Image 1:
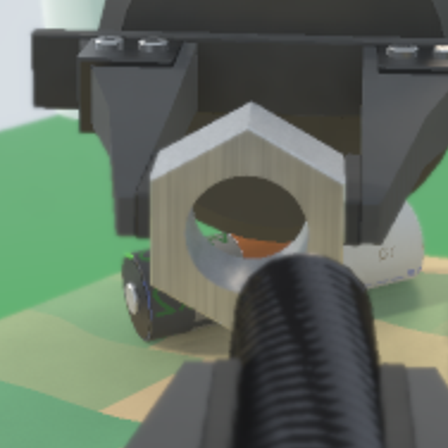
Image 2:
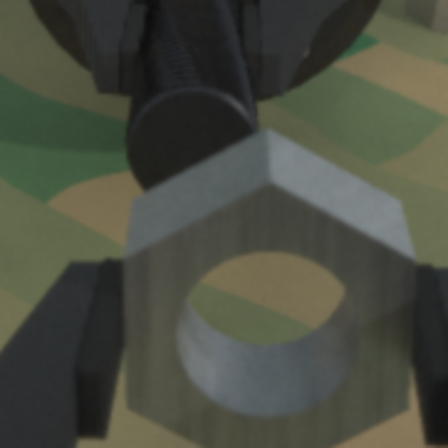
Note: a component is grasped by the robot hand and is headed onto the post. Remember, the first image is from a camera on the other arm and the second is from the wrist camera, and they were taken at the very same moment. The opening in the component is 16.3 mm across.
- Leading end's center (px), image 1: [246, 235]
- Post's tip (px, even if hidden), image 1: [302, 315]
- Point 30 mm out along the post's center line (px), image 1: [299, 227]
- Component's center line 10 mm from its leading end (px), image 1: [249, 211]
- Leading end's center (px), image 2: [264, 269]
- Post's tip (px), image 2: [193, 151]
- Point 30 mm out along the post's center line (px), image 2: [193, 258]
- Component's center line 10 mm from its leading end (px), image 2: [267, 317]
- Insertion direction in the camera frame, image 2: [-0.02, -0.29, 0.96]
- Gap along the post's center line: 30.1 mm
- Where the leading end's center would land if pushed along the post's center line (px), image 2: [253, 160]
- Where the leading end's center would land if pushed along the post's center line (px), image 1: [240, 323]
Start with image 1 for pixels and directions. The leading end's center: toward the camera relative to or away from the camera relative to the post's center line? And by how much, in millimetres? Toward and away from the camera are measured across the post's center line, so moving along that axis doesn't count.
Away, 1.2 mm
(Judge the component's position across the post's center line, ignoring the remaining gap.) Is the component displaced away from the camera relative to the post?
Yes
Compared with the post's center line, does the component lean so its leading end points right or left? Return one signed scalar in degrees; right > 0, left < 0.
-1
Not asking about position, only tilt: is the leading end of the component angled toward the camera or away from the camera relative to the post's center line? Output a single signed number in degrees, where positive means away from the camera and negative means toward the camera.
-1
